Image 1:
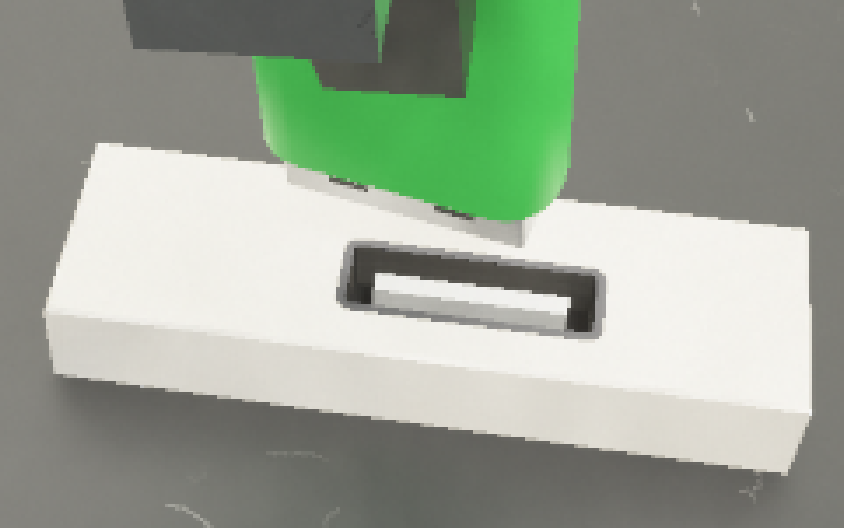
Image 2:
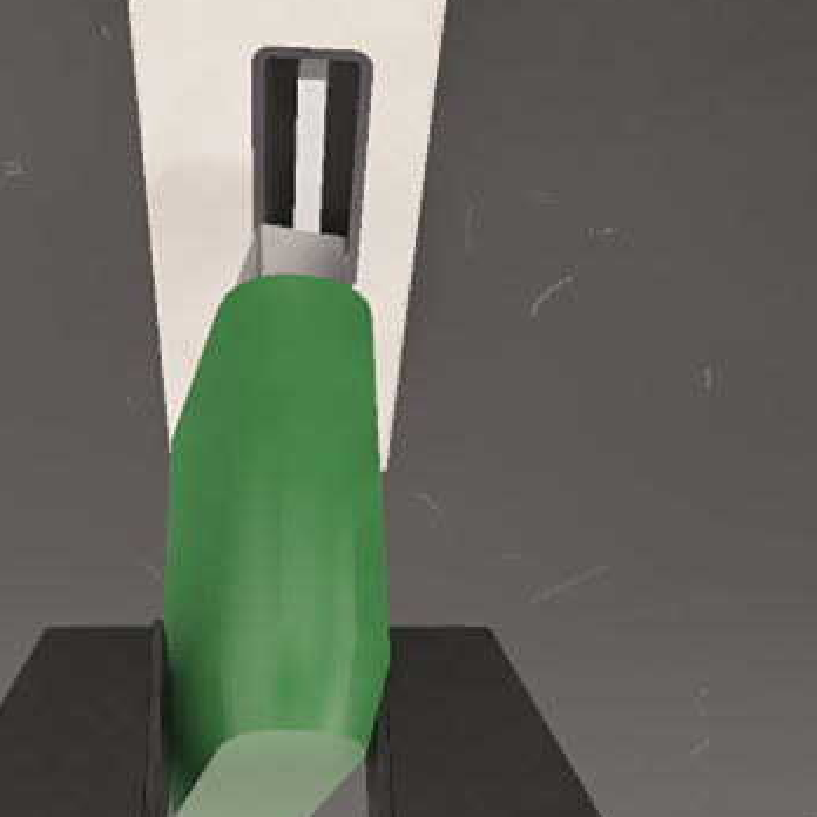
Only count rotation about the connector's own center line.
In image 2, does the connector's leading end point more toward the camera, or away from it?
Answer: Away
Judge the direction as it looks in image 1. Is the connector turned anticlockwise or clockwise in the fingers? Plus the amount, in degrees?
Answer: Clockwise, 14°
